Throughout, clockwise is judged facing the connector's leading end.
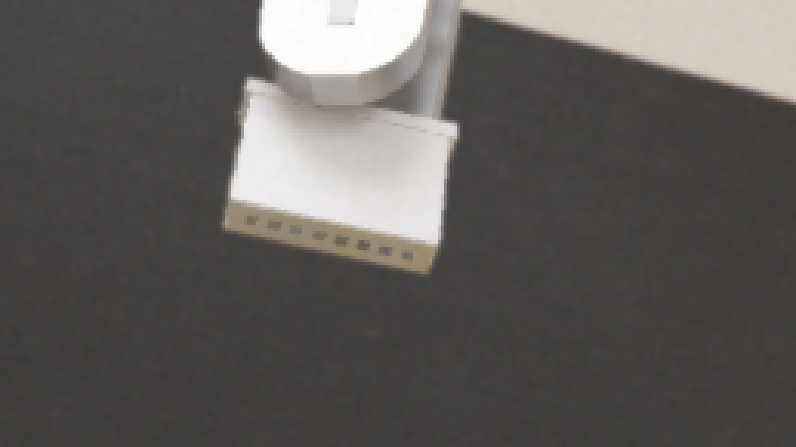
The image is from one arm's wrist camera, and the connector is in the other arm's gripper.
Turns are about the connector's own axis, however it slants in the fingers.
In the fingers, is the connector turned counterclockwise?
No
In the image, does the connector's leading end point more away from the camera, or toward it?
Toward
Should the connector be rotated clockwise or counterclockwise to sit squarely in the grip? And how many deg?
18° counterclockwise
